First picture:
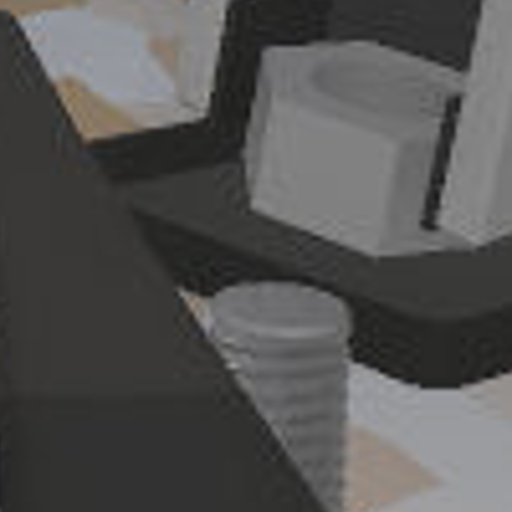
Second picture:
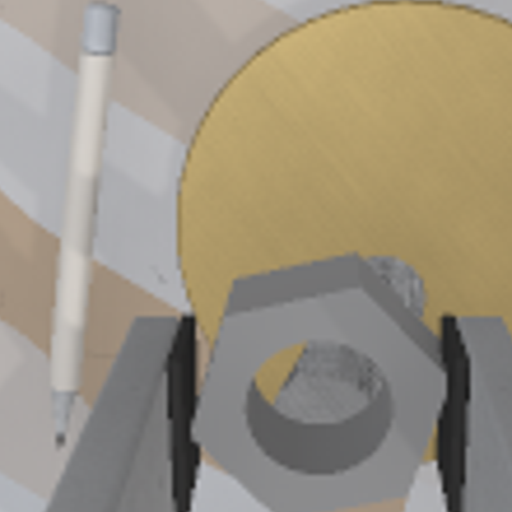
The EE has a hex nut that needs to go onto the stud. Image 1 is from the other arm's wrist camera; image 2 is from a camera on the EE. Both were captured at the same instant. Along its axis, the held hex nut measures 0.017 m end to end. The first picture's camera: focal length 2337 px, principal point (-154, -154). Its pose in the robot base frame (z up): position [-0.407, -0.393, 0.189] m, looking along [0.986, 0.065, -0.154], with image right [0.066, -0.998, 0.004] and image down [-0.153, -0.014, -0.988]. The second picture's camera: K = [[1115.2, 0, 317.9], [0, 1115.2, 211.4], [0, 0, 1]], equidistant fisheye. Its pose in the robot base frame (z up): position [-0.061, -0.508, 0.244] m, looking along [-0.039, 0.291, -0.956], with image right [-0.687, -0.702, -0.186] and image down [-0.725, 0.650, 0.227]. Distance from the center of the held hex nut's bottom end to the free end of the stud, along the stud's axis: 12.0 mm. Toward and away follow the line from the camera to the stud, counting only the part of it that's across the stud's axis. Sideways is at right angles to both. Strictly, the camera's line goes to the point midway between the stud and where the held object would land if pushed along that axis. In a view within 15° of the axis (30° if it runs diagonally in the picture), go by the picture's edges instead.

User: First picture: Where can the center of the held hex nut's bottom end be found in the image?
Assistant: (360, 199)
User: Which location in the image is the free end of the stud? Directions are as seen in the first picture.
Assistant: (279, 304)
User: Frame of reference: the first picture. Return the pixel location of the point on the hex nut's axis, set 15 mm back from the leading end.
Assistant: (380, 102)
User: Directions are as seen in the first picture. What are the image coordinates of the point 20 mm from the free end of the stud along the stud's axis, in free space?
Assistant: (284, 164)
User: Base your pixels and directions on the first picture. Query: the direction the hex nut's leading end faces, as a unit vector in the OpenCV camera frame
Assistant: [-0.12, 0.95, 0.29]
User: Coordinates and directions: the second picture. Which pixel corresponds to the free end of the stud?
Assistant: (325, 427)
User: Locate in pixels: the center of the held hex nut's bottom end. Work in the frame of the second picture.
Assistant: (319, 363)
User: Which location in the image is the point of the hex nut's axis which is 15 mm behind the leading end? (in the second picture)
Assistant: (319, 403)
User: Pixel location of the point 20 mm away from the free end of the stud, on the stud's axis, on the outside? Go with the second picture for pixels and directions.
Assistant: (301, 481)
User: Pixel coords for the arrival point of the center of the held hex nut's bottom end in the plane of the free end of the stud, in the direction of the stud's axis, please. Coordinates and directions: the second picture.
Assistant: (332, 337)
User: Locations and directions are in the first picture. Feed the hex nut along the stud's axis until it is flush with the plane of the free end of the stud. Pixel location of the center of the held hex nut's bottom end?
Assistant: (357, 281)
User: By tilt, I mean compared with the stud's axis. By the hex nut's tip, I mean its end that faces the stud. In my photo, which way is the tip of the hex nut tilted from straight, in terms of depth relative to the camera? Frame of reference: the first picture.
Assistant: Away from the camera
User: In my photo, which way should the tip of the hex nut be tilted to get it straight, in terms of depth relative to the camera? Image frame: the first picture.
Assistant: Toward the camera
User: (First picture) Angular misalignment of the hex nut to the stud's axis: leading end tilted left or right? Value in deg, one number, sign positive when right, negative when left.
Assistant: -8
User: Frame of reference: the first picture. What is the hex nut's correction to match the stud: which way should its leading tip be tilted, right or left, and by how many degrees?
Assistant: Right, 8 degrees
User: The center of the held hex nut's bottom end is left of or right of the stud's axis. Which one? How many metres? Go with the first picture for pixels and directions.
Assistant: Right, 0.0105 m
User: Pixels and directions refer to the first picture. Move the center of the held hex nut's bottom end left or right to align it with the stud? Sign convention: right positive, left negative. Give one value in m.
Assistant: -0.0105
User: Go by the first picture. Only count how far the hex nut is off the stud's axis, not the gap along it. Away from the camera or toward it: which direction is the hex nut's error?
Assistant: Away from the camera.
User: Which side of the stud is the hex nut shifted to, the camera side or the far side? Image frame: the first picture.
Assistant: The far side, 12.3 mm.
